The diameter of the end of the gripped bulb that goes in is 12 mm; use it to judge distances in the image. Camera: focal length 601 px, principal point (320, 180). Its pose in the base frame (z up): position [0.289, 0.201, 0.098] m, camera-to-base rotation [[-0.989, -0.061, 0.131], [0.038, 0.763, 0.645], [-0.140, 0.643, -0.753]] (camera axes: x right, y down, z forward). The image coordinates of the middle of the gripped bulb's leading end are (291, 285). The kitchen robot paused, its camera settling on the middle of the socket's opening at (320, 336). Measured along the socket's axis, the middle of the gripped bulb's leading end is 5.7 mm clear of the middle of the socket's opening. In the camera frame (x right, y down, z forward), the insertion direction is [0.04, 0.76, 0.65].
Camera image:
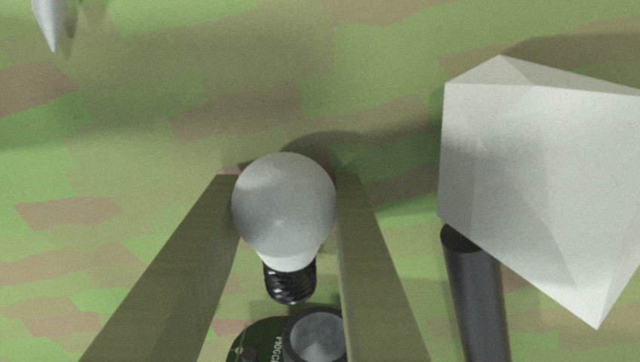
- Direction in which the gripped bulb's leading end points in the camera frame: [0.02, 0.75, 0.66]
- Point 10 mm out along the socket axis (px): (318, 308)
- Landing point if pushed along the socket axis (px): (293, 301)
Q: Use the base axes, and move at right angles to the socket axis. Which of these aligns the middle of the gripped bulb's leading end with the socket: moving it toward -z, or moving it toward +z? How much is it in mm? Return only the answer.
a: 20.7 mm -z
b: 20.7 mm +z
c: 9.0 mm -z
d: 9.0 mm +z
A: d
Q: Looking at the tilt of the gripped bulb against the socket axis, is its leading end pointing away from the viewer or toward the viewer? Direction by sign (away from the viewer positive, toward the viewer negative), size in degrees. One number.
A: 1.1
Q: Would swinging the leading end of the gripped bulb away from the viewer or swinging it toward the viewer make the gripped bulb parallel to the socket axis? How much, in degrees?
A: Toward, 1.1°
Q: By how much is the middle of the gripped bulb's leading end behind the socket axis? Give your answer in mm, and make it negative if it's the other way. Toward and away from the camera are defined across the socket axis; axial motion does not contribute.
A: 10.6
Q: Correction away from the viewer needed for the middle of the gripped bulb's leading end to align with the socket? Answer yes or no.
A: No
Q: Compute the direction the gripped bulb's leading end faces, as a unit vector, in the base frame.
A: [0.02, 1.00, -0.02]
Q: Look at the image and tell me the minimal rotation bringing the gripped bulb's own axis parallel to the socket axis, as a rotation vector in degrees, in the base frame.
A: [1, 0, 1]
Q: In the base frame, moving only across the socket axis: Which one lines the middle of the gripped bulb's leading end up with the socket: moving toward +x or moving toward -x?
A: -x
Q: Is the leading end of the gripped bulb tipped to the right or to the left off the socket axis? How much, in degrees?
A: Left, 0.9°
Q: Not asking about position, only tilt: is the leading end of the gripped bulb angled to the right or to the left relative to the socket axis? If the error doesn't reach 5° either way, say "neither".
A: neither
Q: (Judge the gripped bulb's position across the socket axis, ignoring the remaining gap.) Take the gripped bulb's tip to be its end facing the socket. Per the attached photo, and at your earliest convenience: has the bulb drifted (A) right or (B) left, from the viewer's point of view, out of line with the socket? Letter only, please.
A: B
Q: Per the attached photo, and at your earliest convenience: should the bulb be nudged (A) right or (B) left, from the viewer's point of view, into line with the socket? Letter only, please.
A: A
